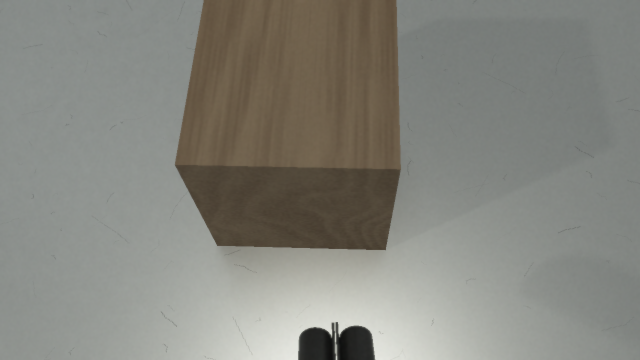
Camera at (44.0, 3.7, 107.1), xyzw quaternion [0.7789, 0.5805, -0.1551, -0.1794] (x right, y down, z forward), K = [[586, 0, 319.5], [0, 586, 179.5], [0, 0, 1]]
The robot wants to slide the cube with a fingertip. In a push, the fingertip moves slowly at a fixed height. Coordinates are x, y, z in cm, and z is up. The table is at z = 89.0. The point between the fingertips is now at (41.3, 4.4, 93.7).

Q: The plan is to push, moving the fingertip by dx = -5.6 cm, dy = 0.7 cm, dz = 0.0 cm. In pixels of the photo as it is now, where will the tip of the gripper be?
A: (298, 130)

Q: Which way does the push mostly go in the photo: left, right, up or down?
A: up

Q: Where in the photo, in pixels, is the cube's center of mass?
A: (300, 131)

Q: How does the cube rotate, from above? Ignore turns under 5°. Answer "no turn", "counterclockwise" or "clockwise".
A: no turn

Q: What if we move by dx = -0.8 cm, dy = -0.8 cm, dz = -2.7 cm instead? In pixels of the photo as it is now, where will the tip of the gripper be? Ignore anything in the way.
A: (300, 343)
